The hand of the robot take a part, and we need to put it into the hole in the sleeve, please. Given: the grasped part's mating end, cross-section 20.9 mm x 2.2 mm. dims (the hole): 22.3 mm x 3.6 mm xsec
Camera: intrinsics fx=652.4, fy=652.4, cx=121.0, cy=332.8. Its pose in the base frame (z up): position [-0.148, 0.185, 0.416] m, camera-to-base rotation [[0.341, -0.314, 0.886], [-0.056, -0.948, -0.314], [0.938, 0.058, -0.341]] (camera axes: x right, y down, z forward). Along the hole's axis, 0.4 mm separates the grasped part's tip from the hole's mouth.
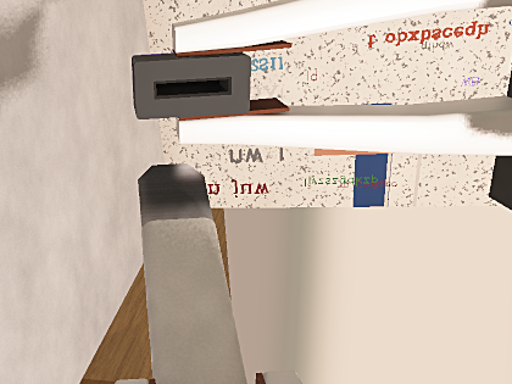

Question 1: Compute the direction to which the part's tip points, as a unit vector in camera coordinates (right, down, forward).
[-0.03, -0.74, 0.67]

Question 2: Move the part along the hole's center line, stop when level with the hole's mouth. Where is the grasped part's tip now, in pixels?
(168, 165)

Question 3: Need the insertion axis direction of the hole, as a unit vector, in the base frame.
[0.92, 0.16, -0.35]

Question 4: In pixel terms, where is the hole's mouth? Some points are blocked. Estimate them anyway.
(192, 88)

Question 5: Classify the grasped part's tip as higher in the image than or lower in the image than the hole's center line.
Lower

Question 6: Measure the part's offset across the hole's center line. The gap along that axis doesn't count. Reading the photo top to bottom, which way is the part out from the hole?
Toward the bottom

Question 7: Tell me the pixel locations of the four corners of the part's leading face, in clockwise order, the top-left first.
(151, 165), (186, 163), (186, 166), (151, 168)

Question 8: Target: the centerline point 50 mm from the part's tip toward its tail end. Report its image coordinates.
(183, 270)

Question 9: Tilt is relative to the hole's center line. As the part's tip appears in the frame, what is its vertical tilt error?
Tip tilted up

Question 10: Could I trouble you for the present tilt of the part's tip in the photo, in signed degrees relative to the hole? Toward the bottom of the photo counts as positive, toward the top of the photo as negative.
-20°

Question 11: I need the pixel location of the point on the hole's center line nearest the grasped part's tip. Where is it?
(192, 88)

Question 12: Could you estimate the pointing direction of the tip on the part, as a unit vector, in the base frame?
[0.81, 0.50, -0.30]

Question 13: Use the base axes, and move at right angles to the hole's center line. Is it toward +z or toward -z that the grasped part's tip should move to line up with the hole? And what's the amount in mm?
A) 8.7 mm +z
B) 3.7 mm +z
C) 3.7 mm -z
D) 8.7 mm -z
A

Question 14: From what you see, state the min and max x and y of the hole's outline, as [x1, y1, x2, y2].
[156, 79, 229, 96]

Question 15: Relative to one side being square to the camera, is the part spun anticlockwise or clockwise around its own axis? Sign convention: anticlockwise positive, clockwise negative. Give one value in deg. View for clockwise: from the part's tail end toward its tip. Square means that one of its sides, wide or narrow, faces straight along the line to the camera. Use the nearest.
-7

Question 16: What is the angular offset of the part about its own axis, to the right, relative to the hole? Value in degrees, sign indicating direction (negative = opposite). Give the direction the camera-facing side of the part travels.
0

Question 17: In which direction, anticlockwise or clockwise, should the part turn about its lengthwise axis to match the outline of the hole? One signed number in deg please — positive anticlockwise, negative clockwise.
0

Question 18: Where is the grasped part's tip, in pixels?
(169, 165)
